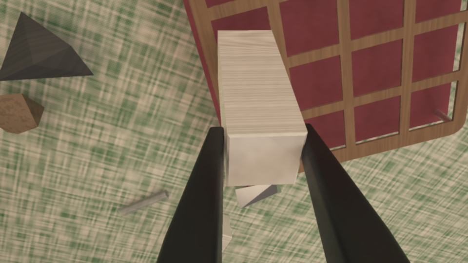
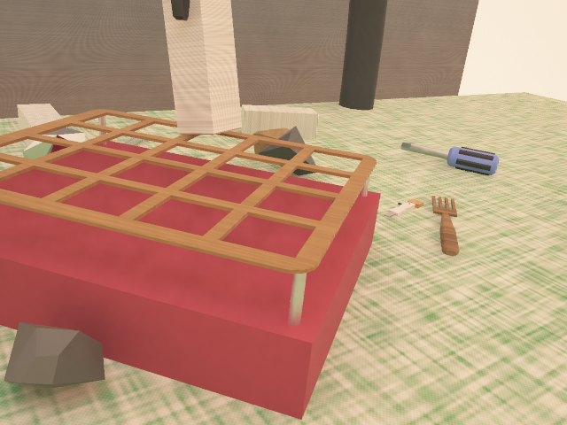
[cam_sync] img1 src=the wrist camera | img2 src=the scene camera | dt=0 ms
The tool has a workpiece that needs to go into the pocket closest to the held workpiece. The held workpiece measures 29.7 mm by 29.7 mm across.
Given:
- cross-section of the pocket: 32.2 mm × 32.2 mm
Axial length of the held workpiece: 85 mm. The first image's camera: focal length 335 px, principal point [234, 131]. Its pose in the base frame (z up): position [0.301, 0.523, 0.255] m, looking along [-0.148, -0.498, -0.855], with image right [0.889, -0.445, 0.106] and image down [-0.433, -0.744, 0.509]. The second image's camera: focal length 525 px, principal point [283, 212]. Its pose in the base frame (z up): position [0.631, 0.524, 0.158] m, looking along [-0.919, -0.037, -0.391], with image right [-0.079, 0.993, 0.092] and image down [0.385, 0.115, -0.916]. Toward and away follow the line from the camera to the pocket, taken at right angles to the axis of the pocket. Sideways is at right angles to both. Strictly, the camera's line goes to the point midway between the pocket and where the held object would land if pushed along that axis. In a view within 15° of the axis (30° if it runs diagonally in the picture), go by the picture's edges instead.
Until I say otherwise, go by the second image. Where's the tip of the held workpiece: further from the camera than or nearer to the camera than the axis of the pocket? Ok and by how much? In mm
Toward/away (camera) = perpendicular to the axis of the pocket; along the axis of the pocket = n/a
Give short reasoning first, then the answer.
The second image: tip at [210, 131], pocket at [216, 139]
The first image: tip at [243, 53], pocket at [244, 41]
Let g be the gap along the axis, d the offset away from the second image's camera, and s the offset to the right in the second image
s ≈ -4.2 mm
In the second image it looks 4.7 mm out along the axis: 0.96 g + 0.27 d = 4.7
In the first image it looks -3.7 mm across the axis (right is positive): -0.98 d - 0.2 s = -3.7
Solving: g = 3.6 mm, d = 4.6 mm
=> Further, 4.6 mm
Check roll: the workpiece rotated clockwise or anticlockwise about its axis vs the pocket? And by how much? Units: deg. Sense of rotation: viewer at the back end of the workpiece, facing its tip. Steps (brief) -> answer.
Across its tip, its midline runs from [194, 131] to [227, 131]
Matched to the pocket, that would run from [191, 132] to [230, 130]
So it's rolled about 14° clockwise
=> Clockwise, 14°
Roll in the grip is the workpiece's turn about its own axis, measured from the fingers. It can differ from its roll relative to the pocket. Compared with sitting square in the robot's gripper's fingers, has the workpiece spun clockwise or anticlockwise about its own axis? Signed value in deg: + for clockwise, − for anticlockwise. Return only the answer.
4
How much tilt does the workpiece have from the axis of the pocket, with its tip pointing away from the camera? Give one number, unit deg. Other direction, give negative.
-8
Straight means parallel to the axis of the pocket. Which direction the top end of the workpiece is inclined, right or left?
It is inclined to the left.
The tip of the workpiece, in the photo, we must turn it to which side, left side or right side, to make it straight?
left
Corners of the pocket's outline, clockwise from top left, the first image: [210, 20], [266, 5], [276, 60], [224, 73]
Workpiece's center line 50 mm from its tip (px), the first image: [253, 107]
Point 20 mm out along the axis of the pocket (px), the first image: [249, 52]
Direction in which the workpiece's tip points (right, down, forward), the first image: [-0.08, -0.67, 0.74]
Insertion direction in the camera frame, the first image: [-0.11, -0.51, 0.85]
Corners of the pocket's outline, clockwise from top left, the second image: [182, 140], [205, 129], [248, 137], [229, 149]
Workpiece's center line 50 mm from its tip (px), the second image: [202, 52]
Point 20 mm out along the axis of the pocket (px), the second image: [218, 108]
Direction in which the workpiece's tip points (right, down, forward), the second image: [0.07, 0.96, 0.27]
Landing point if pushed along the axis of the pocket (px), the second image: [210, 136]
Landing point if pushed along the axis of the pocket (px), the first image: [242, 51]
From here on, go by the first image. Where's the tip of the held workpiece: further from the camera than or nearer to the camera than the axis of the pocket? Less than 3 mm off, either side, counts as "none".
Further
